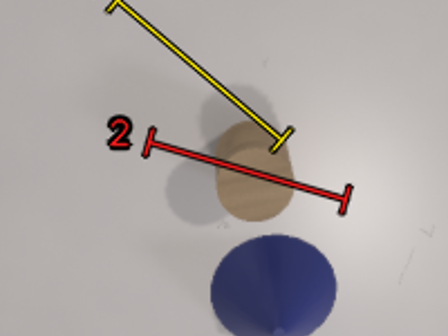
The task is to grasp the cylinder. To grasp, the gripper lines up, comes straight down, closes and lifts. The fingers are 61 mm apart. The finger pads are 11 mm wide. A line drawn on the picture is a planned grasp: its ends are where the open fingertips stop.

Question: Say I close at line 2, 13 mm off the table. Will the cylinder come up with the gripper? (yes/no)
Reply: yes
